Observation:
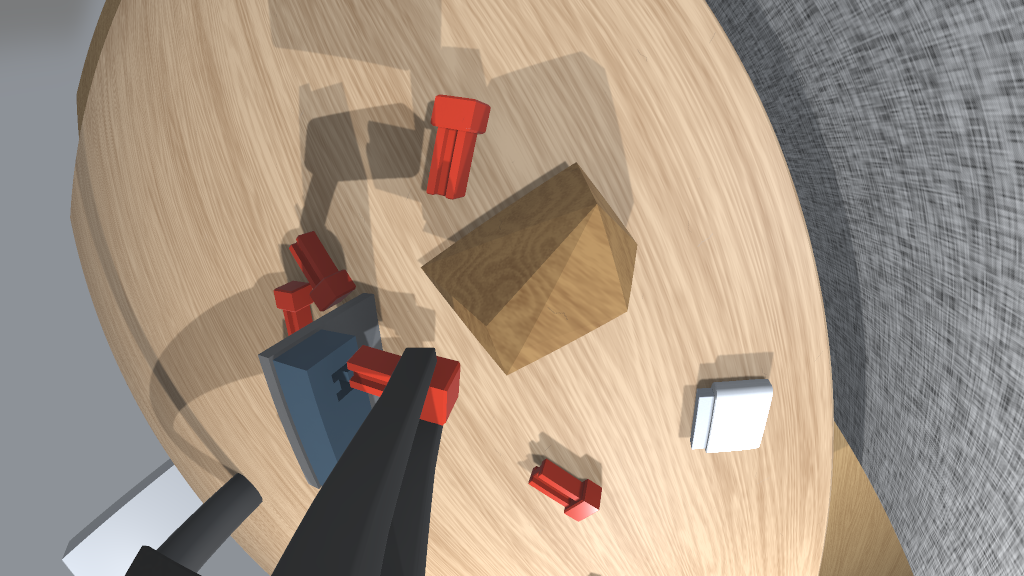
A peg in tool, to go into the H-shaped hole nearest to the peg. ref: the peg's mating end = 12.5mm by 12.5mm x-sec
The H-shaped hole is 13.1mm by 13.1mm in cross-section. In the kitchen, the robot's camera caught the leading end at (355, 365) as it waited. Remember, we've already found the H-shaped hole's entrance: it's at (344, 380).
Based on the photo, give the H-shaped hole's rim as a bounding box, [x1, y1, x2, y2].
[332, 361, 355, 400]

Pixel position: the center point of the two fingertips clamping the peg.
(426, 381)

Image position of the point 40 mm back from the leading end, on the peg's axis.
(449, 392)

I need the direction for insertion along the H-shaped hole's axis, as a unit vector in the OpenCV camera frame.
[-0.96, -0.07, 0.26]

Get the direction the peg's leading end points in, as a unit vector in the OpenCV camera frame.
[-0.97, -0.20, 0.11]

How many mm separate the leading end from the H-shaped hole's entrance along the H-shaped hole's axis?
7 mm

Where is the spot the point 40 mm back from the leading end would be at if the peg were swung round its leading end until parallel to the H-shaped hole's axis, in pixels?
(445, 384)

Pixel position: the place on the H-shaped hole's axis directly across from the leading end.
(358, 384)

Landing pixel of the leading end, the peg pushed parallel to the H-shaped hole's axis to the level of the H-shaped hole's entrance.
(341, 362)

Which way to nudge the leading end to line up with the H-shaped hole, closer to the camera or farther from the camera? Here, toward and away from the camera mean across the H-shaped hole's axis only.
Farther

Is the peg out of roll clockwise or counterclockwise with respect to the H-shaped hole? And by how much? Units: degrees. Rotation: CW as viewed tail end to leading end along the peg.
Counterclockwise, 4 degrees

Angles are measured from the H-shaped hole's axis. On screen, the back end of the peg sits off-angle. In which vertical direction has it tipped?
Down

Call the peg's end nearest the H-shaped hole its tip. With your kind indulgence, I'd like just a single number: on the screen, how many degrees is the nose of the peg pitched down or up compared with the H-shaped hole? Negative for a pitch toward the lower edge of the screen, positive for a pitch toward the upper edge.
+4°

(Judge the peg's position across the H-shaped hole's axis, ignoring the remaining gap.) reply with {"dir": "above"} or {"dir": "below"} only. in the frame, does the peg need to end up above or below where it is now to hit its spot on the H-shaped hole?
{"dir": "below"}

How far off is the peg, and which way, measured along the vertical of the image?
7 mm toward the top

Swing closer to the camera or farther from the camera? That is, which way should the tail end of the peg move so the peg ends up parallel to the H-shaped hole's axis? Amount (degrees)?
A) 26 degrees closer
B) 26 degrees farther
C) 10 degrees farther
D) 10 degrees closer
D

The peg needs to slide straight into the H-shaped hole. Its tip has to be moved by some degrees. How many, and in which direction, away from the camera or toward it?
10 degrees, away from the camera.
